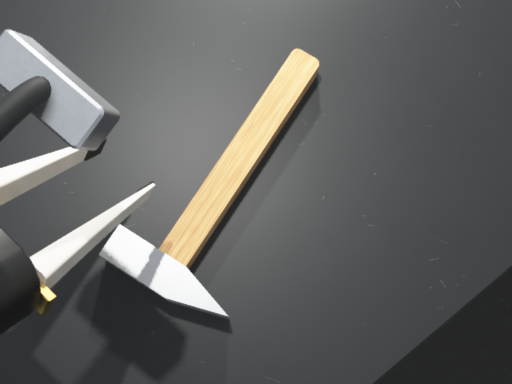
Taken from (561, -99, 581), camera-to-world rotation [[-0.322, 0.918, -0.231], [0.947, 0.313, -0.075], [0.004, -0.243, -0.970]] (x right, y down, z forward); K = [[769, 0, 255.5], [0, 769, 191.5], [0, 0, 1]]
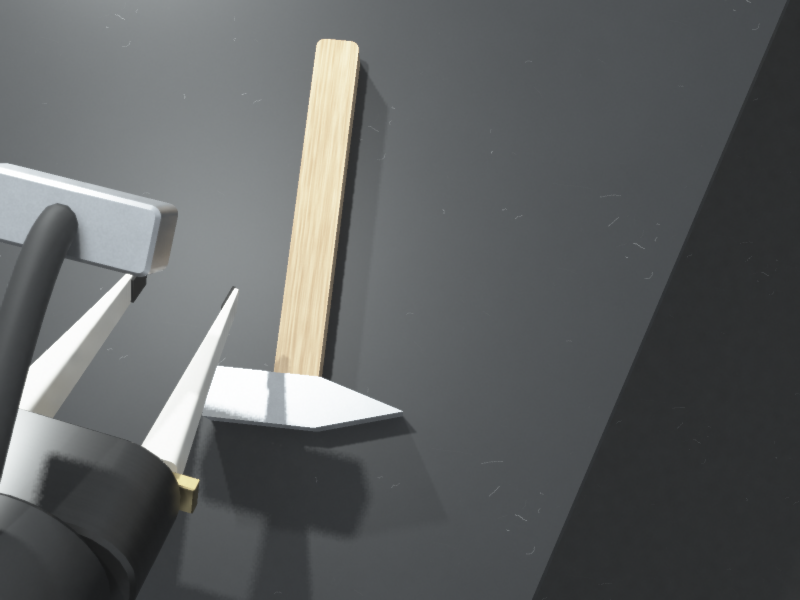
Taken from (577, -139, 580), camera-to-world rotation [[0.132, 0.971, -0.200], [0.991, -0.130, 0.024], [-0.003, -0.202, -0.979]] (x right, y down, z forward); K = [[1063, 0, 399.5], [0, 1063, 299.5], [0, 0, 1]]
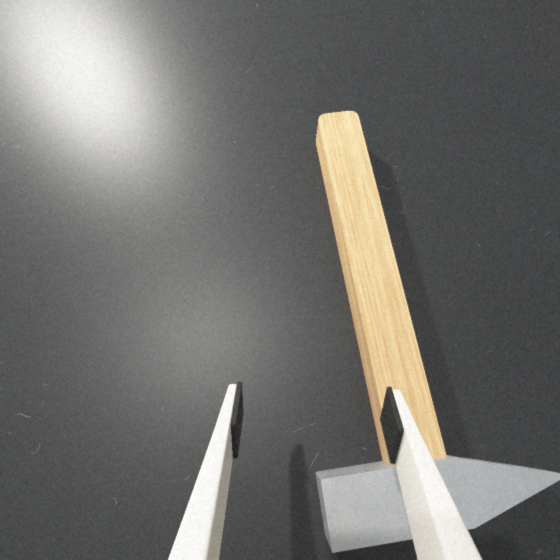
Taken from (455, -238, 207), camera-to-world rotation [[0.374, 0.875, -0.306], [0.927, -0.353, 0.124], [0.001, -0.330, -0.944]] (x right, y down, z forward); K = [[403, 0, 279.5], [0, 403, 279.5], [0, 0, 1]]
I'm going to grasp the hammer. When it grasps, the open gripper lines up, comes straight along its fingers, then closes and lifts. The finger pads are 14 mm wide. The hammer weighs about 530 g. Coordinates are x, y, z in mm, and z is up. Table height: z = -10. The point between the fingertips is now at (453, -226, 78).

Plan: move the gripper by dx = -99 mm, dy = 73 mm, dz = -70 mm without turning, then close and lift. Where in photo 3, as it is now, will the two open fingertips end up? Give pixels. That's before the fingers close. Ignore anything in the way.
(312, 186) and (388, 189)

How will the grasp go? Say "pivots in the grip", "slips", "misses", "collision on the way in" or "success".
pivots in the grip

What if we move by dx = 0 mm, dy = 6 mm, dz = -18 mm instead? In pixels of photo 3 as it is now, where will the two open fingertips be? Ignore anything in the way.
(264, 393) and (386, 397)
